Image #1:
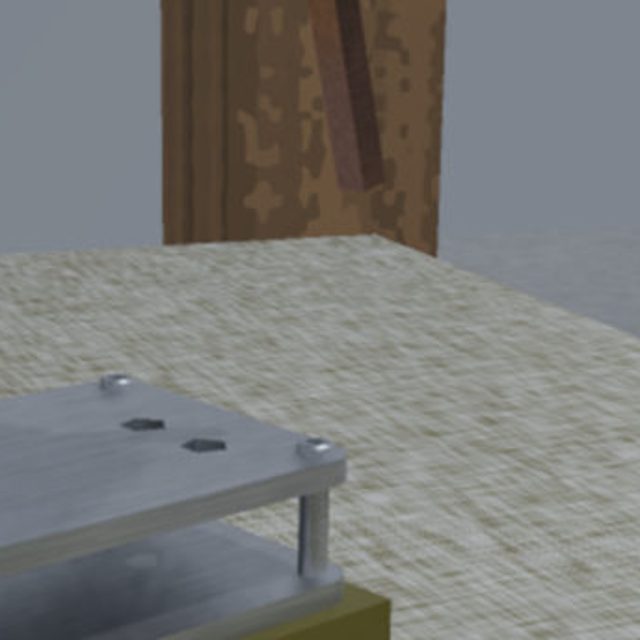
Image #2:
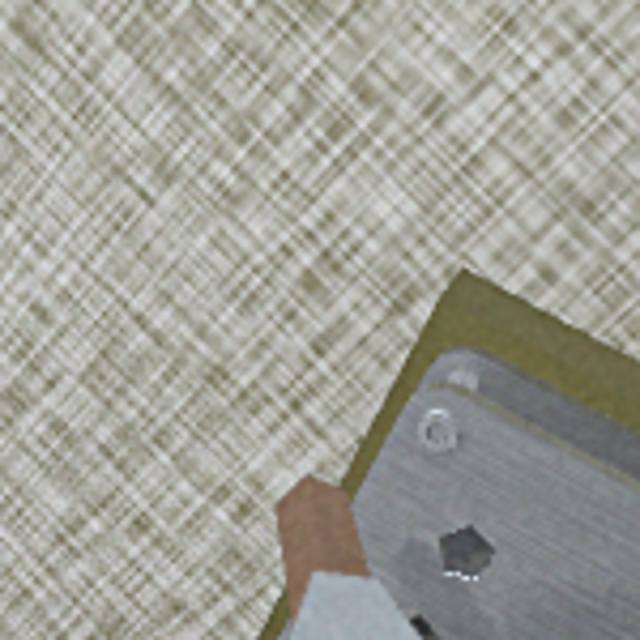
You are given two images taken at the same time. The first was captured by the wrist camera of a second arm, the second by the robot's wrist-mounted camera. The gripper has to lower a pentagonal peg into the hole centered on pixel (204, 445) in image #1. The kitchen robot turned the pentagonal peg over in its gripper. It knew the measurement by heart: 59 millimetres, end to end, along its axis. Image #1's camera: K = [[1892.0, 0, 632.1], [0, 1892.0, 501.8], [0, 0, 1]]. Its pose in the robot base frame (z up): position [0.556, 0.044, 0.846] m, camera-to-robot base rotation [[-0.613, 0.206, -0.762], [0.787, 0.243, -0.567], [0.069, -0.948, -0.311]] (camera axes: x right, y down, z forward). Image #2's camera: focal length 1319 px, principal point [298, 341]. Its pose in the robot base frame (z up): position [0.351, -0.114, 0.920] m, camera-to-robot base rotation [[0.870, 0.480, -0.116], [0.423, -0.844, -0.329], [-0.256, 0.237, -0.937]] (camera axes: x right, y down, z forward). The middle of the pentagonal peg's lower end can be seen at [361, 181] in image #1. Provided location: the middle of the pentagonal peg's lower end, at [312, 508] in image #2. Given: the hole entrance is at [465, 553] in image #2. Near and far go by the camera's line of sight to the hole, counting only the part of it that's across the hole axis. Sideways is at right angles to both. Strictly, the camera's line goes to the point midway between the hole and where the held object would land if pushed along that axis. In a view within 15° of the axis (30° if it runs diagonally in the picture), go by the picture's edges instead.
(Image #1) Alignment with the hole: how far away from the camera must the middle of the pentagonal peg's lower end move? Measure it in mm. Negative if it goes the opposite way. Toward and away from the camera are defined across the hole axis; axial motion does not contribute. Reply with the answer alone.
-1.5

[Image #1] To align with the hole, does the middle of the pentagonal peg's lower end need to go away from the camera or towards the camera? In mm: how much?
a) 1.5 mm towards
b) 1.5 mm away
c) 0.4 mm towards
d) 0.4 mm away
a

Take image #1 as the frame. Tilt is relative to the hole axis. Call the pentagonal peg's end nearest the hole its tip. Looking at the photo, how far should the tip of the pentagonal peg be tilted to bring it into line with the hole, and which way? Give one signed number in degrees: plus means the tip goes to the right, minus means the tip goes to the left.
-10°

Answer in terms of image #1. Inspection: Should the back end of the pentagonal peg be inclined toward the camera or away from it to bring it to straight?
The back end should be inclined 17° away from the camera.

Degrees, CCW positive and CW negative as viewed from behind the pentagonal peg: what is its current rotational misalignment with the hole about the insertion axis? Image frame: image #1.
16°

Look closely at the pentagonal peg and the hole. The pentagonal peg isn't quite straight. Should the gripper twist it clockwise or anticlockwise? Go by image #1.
clockwise
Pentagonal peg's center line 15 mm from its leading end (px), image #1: [347, 93]
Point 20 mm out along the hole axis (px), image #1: [204, 324]
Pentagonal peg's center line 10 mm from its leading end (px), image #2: [321, 553]
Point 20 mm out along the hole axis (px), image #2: [443, 617]
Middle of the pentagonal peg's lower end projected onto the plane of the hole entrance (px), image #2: [392, 392]
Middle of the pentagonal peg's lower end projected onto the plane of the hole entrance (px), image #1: [354, 445]
